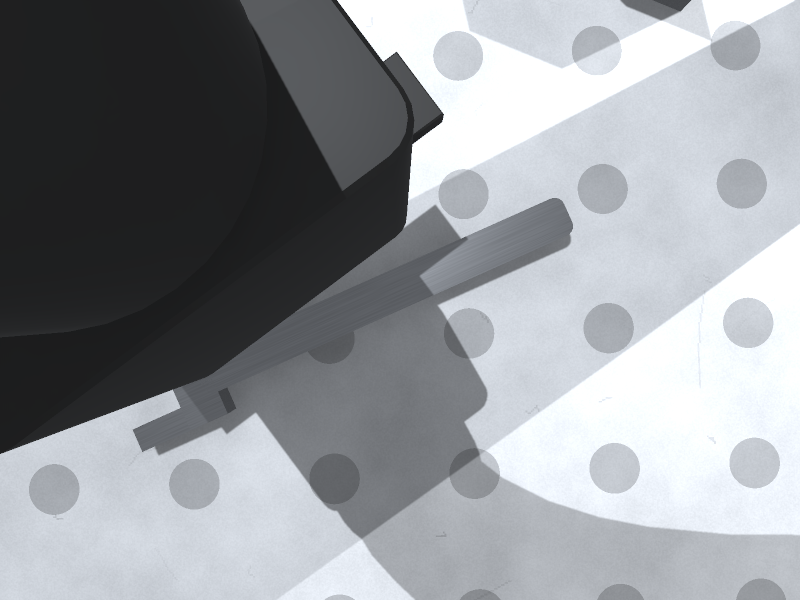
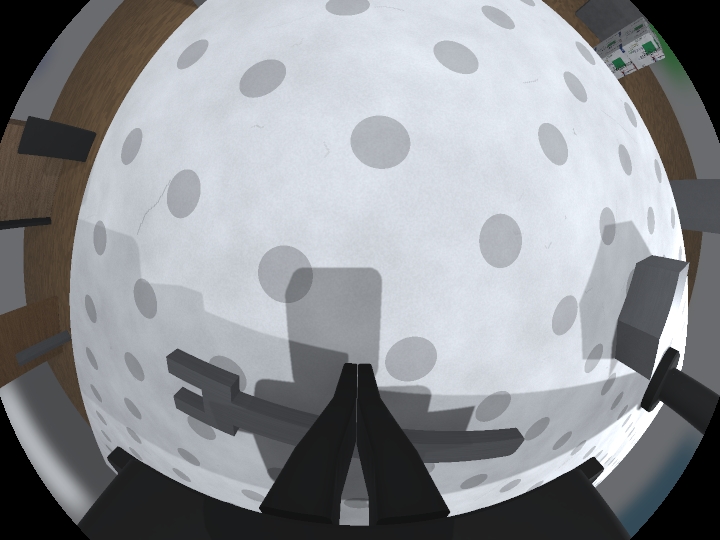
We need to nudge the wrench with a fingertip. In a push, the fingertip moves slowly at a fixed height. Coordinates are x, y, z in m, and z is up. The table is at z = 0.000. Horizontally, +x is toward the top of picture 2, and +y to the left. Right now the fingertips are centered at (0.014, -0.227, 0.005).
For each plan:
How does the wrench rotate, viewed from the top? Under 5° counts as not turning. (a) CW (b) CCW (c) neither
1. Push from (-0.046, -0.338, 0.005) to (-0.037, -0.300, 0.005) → c
